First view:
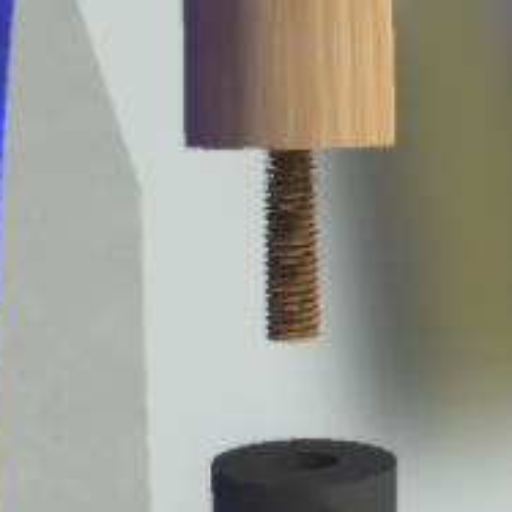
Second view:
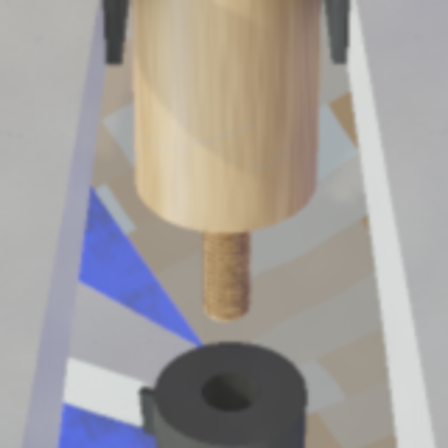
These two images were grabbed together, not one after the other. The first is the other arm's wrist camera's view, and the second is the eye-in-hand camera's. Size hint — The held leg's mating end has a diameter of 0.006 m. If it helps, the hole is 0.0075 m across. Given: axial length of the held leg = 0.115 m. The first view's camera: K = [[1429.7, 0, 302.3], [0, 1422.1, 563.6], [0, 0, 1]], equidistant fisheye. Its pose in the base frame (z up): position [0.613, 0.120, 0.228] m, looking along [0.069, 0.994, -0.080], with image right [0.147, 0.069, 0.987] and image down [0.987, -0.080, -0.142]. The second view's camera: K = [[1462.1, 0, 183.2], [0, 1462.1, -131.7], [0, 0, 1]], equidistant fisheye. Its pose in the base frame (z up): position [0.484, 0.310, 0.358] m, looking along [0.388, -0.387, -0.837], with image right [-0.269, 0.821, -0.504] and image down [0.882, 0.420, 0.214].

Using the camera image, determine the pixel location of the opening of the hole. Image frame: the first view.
(304, 460)
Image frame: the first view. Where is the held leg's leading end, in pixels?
(293, 338)
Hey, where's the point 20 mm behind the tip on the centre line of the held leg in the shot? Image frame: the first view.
(289, 147)
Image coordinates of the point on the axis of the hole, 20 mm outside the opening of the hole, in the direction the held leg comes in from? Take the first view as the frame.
(300, 276)
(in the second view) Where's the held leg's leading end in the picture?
(226, 307)
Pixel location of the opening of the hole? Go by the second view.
(230, 391)
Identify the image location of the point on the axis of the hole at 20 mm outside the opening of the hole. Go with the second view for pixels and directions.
(230, 274)
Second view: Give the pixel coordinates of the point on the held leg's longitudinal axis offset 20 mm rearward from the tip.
(226, 179)
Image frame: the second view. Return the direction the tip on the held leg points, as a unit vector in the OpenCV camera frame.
[0.02, 0.92, 0.40]
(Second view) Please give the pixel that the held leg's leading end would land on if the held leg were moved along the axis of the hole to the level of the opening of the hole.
(226, 385)
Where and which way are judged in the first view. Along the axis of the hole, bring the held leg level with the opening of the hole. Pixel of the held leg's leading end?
(295, 463)
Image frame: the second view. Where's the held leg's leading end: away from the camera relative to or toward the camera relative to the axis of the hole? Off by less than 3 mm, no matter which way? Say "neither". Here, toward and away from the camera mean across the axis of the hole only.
neither
